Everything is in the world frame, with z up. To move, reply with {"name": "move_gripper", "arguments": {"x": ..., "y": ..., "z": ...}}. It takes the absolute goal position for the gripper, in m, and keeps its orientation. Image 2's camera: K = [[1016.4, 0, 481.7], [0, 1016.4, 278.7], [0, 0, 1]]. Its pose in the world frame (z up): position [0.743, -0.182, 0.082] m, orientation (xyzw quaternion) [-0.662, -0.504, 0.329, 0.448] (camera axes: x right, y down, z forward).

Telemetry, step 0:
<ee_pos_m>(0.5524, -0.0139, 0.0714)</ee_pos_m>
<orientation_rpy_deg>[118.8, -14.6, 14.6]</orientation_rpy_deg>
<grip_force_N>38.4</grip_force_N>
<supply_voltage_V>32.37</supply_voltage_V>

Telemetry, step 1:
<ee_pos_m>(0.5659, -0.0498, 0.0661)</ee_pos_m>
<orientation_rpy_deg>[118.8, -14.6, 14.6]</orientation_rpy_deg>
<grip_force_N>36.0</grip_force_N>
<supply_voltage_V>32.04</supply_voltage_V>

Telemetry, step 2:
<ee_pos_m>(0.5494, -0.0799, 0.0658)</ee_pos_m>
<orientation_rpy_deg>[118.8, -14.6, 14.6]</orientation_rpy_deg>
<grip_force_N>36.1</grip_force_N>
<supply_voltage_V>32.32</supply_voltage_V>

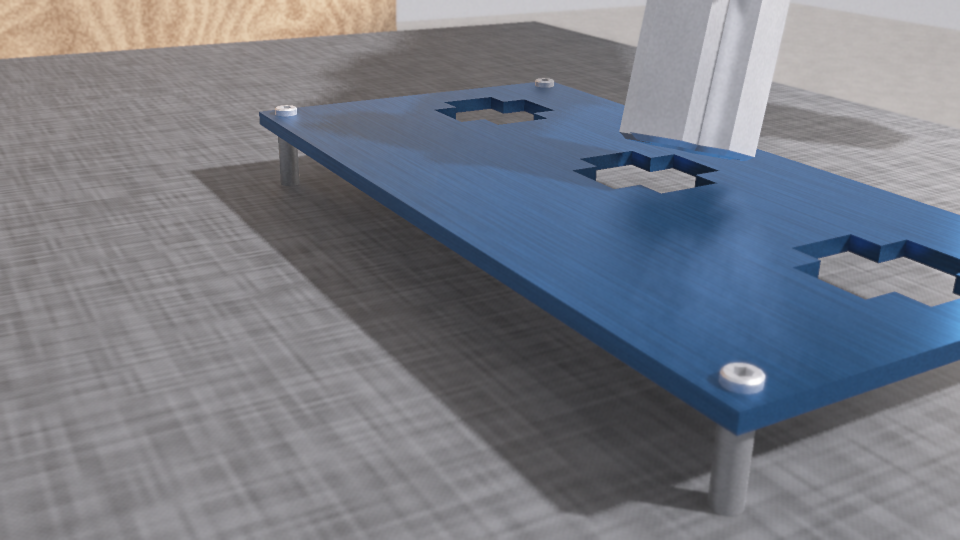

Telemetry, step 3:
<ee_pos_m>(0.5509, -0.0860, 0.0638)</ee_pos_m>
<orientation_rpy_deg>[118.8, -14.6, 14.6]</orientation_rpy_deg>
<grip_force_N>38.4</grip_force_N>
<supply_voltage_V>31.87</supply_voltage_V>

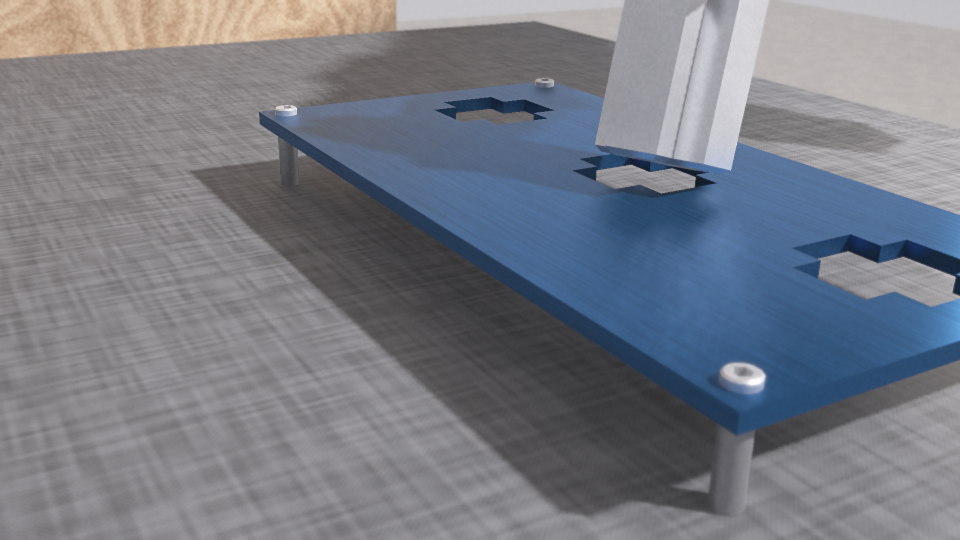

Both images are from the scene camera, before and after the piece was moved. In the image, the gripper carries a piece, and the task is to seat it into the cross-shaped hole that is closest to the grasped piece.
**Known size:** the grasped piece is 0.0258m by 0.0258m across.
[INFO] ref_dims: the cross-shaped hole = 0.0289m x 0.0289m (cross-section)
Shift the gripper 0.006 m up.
{"name": "move_gripper", "arguments": {"x": 0.5509, "y": -0.0860, "z": 0.0698}}
